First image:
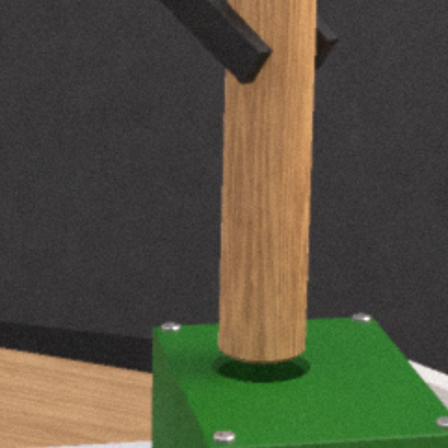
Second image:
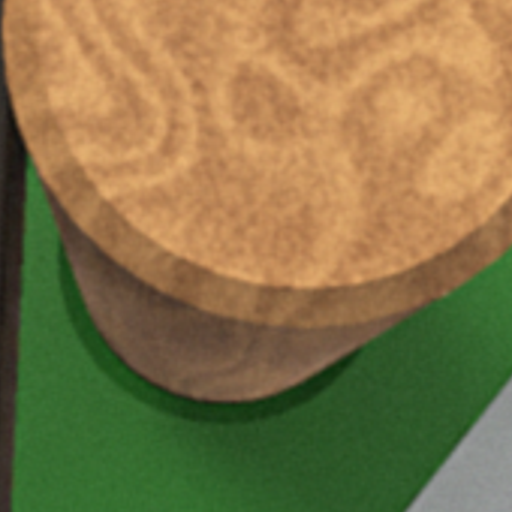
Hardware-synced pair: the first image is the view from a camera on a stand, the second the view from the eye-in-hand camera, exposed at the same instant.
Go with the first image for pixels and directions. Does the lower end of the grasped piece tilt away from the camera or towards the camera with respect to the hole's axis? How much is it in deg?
0 degrees
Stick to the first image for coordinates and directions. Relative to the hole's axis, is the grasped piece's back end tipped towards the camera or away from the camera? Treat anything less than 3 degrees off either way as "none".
none
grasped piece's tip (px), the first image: [261, 351]
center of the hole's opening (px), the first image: [261, 365]
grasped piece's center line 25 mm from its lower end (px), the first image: [263, 278]
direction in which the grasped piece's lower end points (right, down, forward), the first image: [-0.04, 0.99, 0.16]
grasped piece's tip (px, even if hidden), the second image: [224, 252]
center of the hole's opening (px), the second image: [223, 256]
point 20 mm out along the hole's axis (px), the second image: [229, 239]
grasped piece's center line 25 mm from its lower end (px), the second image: [233, 227]
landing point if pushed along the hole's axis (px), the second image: [223, 256]
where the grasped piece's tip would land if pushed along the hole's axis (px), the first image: [261, 365]
